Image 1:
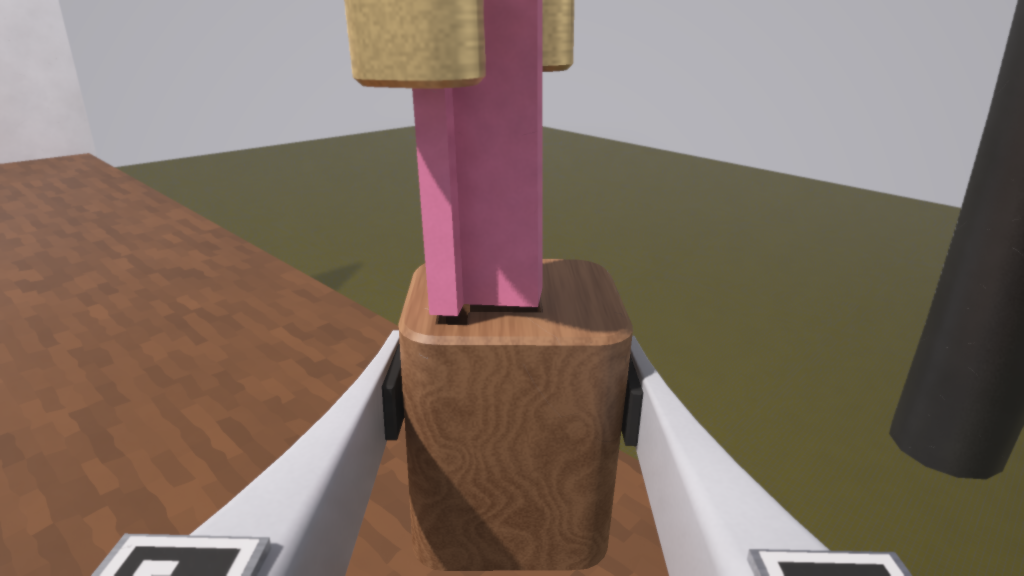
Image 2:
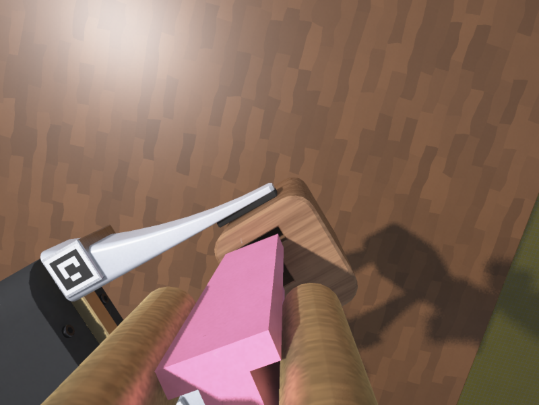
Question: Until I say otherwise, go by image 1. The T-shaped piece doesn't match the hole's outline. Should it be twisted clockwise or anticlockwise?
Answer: anticlockwise
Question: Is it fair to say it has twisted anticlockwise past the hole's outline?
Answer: No
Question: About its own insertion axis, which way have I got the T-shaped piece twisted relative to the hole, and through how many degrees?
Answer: Clockwise, through 9 degrees.
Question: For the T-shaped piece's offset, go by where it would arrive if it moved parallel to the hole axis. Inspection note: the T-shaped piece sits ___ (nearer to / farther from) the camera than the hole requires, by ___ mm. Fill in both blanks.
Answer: Nearer to, 2.4 mm
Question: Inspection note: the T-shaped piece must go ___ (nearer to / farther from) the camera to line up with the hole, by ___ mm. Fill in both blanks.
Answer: Farther from, 2.4 mm
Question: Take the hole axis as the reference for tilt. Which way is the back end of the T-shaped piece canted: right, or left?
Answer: It's canted left.
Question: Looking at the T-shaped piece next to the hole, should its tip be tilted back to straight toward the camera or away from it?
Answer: Its tip should be tilted back away from the camera.
